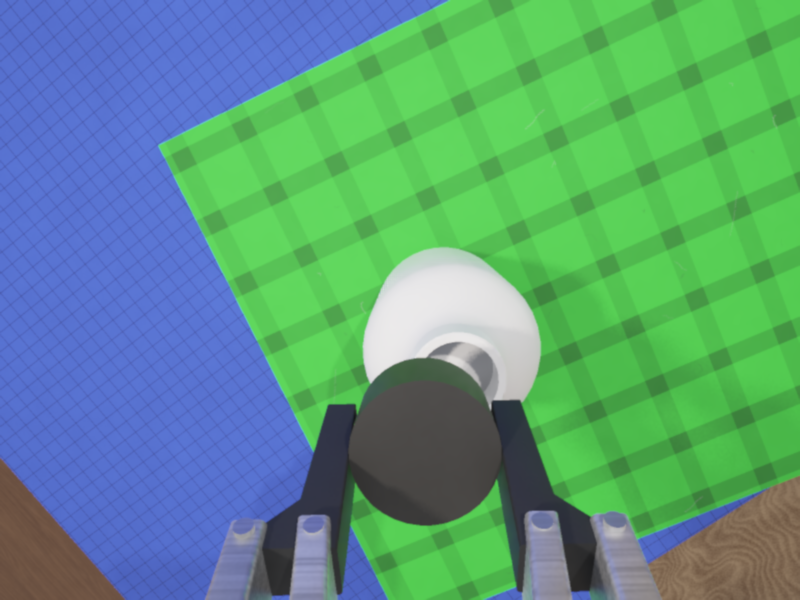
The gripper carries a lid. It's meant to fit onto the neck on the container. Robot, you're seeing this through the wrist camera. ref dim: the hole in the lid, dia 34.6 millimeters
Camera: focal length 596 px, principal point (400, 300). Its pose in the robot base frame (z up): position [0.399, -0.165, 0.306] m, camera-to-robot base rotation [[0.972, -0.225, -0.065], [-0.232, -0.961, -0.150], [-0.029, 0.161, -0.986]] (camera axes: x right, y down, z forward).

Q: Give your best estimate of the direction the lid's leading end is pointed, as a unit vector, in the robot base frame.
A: [0.00, -0.01, -1.00]

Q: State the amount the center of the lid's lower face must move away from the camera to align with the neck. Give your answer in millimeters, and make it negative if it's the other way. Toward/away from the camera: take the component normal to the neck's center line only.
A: -0.3

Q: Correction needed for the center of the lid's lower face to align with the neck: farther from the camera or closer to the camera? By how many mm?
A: closer, 0.3 mm

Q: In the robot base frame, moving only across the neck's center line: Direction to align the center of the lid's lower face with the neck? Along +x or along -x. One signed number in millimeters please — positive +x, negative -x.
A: 12.1

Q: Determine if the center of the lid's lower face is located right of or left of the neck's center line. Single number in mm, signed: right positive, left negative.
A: -12.1

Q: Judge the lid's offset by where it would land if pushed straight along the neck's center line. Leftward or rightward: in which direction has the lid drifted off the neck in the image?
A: Leftward

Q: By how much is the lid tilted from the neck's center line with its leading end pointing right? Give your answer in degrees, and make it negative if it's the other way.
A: 0

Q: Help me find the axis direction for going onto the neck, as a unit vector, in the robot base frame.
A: [0.00, 0.00, -1.00]

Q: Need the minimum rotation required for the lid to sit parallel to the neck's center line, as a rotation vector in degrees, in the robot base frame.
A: [1, 0, 0]

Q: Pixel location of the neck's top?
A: (458, 380)

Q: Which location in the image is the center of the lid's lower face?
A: (424, 421)

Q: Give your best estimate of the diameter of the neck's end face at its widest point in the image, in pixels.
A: 95 px

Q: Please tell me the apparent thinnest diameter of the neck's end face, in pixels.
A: 90 px

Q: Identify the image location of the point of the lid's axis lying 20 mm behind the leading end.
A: (424, 449)

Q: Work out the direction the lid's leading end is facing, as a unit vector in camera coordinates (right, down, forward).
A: [0.03, -0.15, 0.99]

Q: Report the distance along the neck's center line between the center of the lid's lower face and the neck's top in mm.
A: 33.6 mm

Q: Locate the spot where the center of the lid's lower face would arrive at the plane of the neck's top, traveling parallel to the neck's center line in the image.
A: (423, 386)

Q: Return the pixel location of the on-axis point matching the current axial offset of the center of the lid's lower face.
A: (466, 415)
